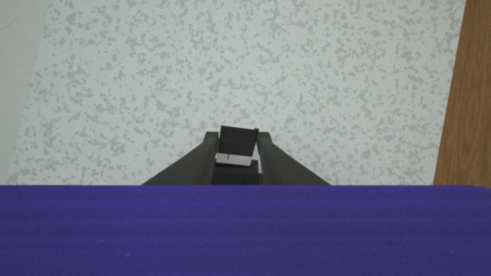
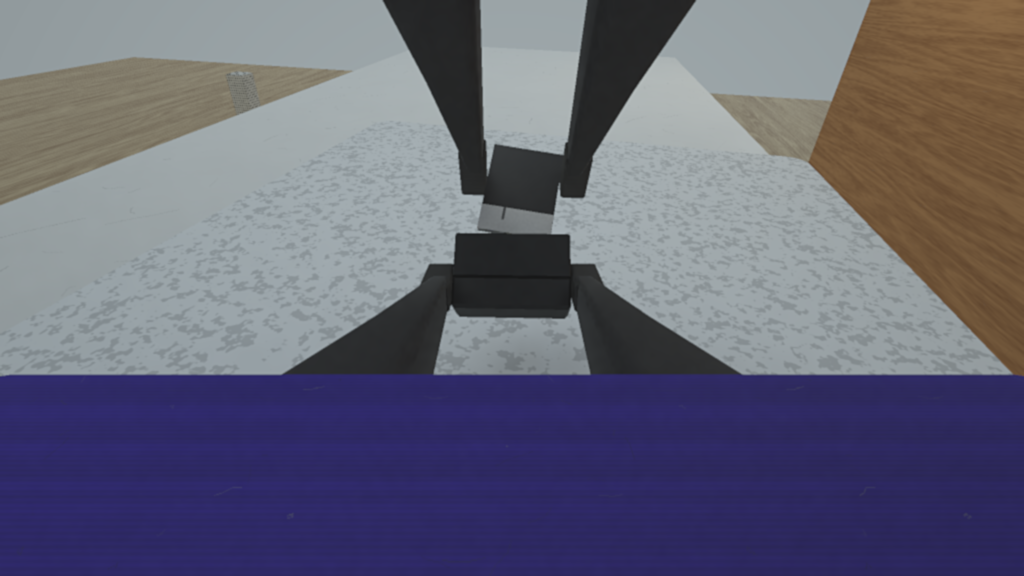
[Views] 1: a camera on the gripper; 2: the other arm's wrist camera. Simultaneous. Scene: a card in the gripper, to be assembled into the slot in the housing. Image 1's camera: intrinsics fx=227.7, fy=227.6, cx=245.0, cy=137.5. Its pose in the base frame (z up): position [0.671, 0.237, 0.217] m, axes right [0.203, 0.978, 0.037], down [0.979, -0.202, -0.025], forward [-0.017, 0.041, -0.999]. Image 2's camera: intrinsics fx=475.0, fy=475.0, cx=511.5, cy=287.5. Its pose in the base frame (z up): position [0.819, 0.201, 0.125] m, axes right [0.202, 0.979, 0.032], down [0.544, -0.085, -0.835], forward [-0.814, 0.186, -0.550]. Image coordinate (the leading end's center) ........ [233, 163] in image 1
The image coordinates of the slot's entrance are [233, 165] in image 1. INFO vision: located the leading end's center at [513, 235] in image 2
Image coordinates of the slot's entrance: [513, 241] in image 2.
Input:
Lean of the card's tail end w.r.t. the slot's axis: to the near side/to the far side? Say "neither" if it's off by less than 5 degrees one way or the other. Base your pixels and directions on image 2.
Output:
neither
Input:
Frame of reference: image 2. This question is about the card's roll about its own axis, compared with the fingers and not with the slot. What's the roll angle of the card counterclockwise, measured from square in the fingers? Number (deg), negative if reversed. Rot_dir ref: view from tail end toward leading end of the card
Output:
0
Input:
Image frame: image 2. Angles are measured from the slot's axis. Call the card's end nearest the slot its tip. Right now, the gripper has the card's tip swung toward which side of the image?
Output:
Left
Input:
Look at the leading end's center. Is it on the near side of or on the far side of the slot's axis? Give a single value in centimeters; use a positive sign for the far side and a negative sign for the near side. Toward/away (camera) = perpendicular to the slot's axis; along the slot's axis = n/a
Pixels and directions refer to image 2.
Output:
0.00
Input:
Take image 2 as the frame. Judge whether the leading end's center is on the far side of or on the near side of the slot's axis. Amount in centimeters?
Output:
0.00 cm
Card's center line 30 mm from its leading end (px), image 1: [239, 129]
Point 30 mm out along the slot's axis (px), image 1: [232, 131]
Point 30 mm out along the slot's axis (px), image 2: [515, 159]
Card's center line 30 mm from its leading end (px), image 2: [527, 155]
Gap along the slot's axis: 0.21 cm
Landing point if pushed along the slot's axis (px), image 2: [513, 241]
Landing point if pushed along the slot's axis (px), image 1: [233, 165]
